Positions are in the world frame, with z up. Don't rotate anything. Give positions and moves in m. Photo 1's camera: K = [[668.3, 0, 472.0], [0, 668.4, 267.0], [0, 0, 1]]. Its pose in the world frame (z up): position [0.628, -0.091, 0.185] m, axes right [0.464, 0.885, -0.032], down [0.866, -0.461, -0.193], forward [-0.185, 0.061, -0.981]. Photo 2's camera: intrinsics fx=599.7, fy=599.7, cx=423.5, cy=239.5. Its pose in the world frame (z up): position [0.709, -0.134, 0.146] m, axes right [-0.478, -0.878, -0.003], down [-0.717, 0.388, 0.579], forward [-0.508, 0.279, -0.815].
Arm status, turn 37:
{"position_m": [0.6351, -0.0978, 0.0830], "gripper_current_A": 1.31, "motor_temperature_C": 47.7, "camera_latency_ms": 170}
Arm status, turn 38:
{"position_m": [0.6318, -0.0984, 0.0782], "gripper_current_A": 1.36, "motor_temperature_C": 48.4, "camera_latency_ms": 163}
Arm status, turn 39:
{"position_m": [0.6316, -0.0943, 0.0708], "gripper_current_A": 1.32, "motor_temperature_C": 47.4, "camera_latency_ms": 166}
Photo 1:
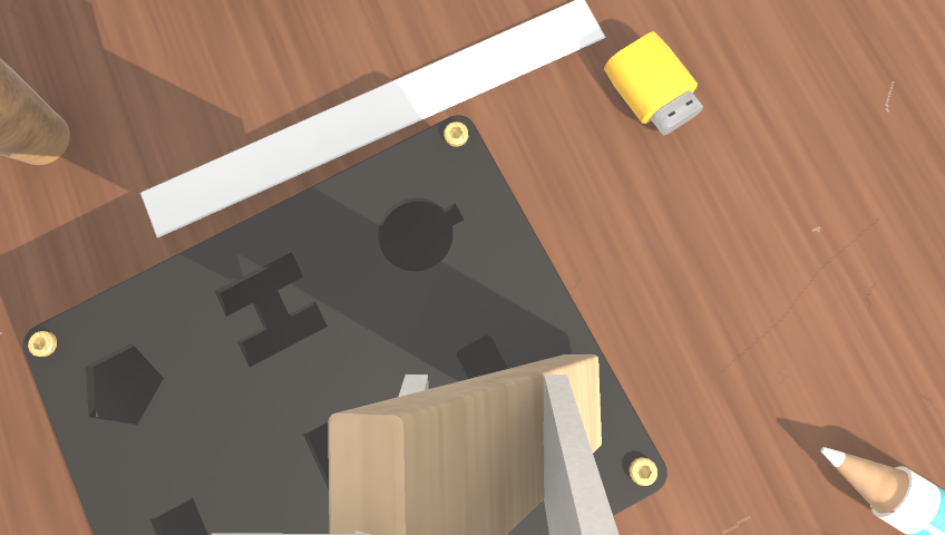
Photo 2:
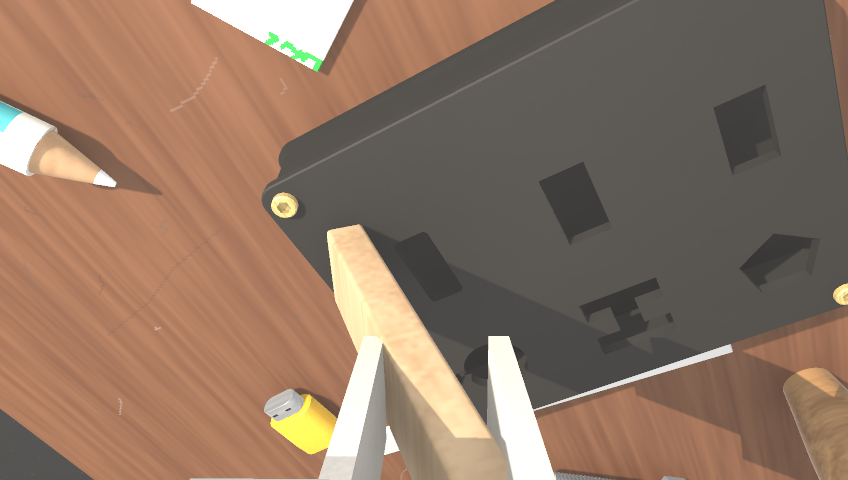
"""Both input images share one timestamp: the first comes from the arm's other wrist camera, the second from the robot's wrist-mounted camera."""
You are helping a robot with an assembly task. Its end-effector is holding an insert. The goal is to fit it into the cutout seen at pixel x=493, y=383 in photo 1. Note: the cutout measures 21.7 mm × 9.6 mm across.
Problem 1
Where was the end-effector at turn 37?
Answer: [0.6351, -0.0978, 0.0830]
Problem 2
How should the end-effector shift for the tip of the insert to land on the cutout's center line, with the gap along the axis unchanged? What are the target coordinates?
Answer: [0.6187, -0.1106, 0.0708]
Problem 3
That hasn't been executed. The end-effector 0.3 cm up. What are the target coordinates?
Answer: [0.6316, -0.0943, 0.0738]
